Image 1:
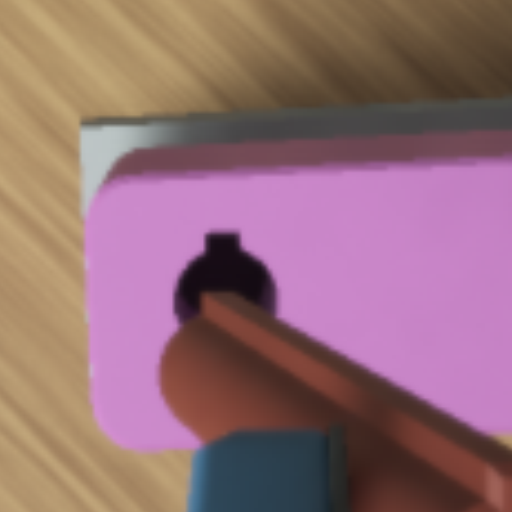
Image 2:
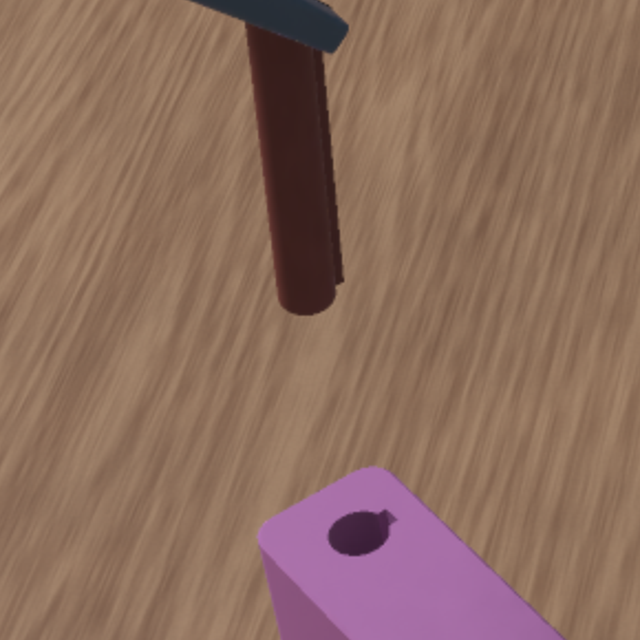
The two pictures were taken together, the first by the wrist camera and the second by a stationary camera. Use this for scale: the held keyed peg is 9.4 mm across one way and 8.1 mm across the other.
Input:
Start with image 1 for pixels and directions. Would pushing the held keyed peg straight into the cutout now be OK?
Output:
Not yet. Tilt the held keyed peg's back end 10 deg left, pivoting on its tip. Turn it 3 deg counterclockwise, as seen from its back end. Shift the held keyed peg 1.6 mm right. Then slide it straight in.
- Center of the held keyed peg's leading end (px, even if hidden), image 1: (215, 372)
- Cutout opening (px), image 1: (226, 301)
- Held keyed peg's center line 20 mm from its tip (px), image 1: (275, 417)
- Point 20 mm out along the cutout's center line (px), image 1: (230, 328)
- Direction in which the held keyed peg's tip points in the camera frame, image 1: [-0.17, 0.13, 0.98]
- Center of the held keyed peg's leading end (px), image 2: (307, 295)
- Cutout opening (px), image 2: (358, 533)
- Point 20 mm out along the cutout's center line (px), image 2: (339, 435)
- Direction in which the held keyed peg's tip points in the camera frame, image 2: [-0.01, 0.65, 0.76]
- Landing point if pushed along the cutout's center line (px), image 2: (353, 527)
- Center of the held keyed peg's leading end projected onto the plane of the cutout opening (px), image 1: (208, 300)

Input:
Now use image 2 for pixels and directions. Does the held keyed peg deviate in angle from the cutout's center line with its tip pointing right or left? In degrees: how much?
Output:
3 deg left
